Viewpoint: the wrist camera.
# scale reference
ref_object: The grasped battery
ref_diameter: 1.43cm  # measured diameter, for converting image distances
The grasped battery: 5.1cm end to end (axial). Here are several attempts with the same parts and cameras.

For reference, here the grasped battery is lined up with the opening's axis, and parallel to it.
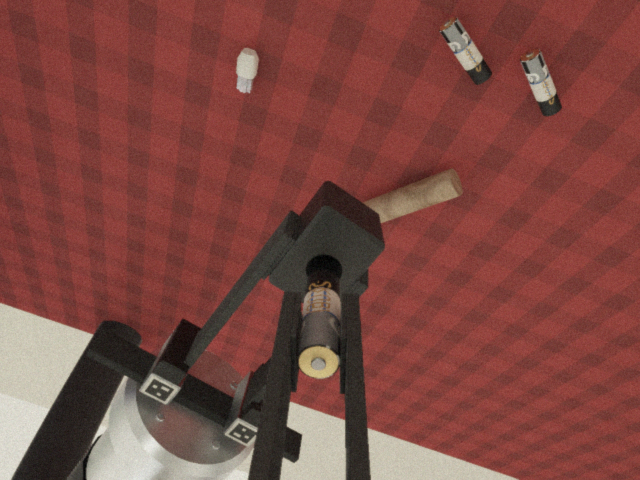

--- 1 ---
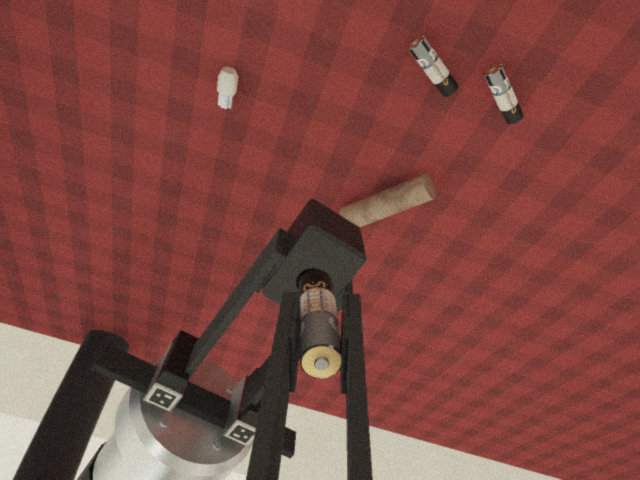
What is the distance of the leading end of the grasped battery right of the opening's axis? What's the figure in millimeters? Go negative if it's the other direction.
1.5

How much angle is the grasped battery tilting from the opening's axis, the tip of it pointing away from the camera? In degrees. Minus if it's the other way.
0.5

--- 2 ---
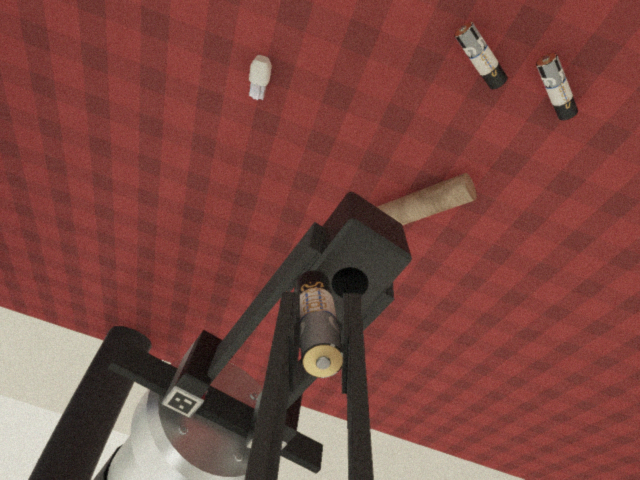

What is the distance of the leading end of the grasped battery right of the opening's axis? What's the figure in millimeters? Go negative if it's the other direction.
-15.9

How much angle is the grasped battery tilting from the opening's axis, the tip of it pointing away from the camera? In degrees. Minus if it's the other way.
0.9

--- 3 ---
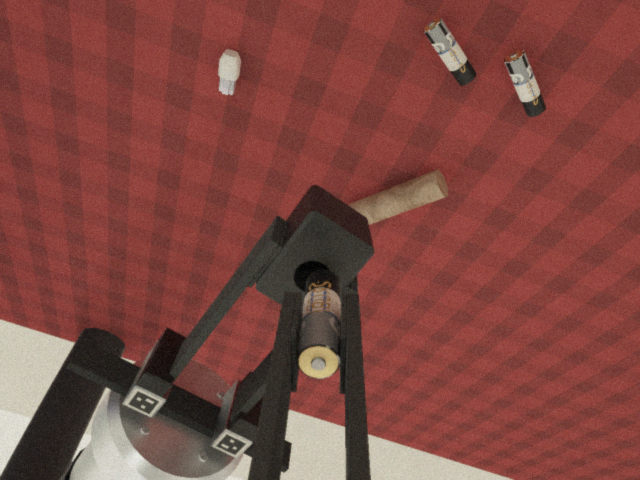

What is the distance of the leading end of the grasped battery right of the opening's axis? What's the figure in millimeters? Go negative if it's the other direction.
4.6

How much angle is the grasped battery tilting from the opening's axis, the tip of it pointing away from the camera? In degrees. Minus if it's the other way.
-0.2
